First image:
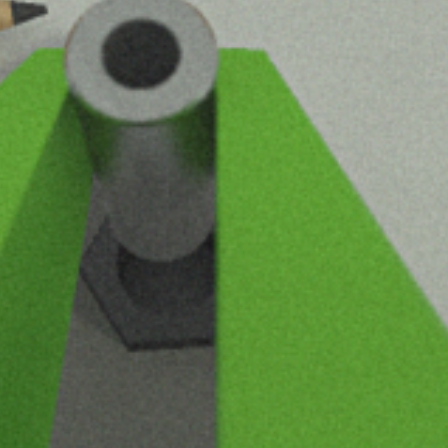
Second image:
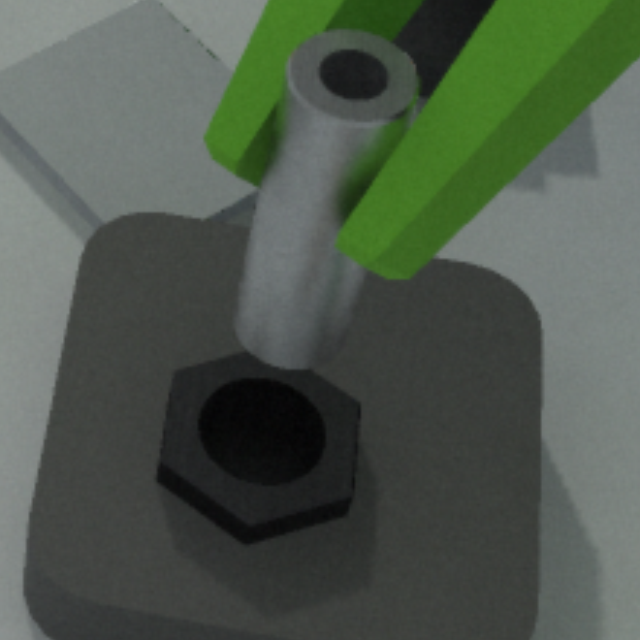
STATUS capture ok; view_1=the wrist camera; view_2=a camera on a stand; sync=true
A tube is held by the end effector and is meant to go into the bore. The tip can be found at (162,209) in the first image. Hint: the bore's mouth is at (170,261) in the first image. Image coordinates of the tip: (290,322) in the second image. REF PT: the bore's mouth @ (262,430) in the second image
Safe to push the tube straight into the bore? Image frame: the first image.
Yes. It's lined up and straight, so guide it straight in.

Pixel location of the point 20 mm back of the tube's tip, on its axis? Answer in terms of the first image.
(154,157)

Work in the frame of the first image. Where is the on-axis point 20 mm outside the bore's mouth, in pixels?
(165,224)

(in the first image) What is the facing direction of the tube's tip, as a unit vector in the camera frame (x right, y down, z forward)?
[0.00, 0.38, 0.92]

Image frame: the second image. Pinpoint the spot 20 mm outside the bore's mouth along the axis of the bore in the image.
(283,347)

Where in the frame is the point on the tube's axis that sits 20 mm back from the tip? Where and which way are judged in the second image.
(315,225)

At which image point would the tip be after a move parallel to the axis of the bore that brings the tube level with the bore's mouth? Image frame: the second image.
(261,432)

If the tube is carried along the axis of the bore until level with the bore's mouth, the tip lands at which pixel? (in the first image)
(169,259)
